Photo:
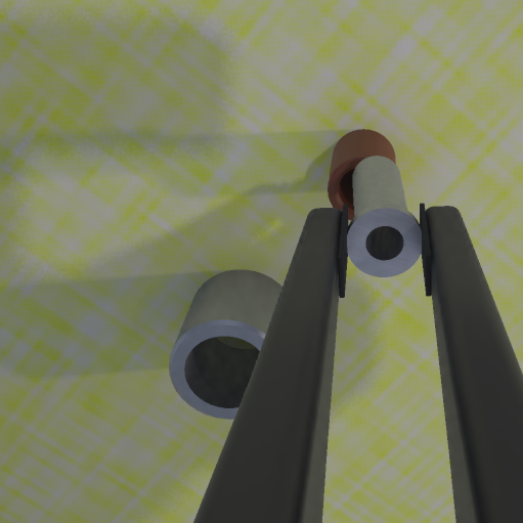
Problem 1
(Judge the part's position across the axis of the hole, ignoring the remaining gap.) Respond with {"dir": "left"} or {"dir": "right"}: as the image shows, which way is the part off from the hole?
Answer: {"dir": "right"}

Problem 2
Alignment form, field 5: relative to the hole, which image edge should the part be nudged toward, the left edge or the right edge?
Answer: Left edge

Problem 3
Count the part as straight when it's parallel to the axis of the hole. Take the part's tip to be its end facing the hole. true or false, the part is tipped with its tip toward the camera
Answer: true

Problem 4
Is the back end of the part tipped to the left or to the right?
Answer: right

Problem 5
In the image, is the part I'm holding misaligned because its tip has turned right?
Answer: No

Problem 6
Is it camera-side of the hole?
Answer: Yes.

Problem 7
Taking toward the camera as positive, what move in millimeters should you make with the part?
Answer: -5 mm

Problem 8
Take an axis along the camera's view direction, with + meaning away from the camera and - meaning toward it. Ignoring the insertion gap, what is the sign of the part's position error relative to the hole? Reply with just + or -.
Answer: -
